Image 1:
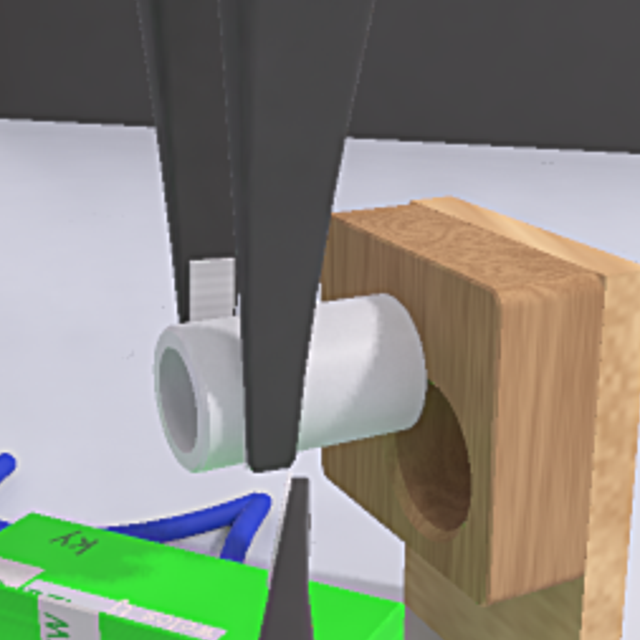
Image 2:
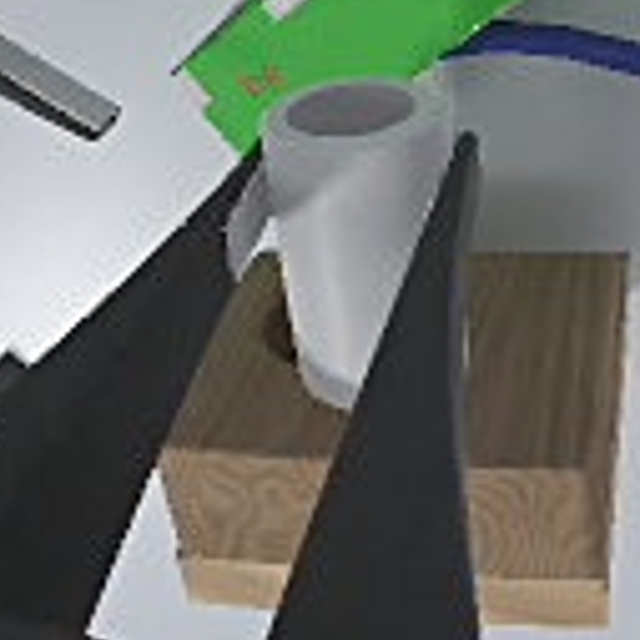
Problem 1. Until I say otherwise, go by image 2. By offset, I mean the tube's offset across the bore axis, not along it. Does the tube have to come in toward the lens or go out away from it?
out
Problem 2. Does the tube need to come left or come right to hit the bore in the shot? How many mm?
Left, 6 mm
